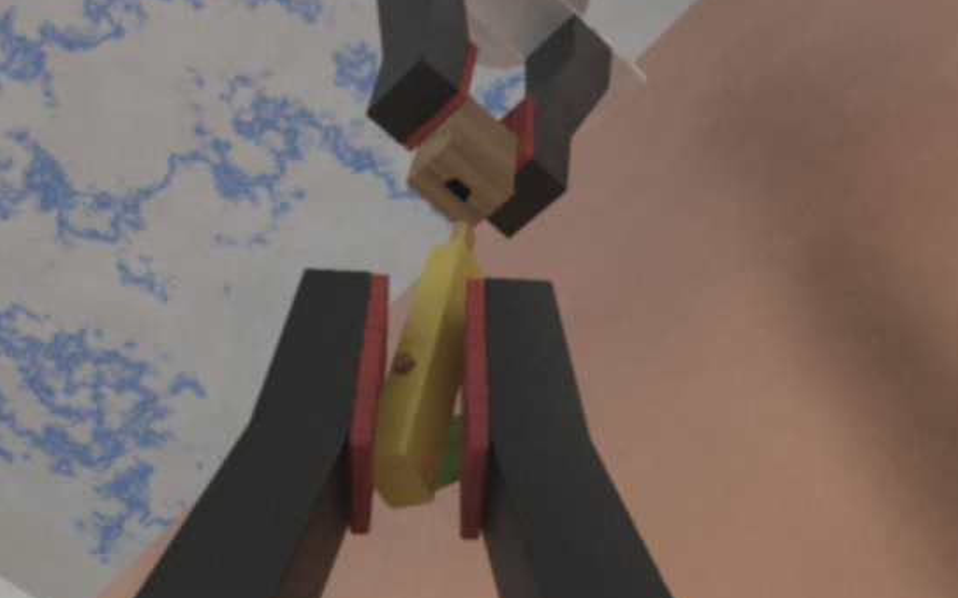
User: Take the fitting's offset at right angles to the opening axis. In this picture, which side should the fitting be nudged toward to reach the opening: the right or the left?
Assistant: It should be nudged toward the left.

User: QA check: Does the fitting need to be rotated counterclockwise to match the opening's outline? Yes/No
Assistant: Yes

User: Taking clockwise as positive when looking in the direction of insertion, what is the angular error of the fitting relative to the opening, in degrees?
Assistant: 21°

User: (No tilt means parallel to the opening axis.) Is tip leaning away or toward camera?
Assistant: toward

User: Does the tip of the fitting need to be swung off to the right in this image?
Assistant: No.

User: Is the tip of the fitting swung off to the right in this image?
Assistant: Yes.
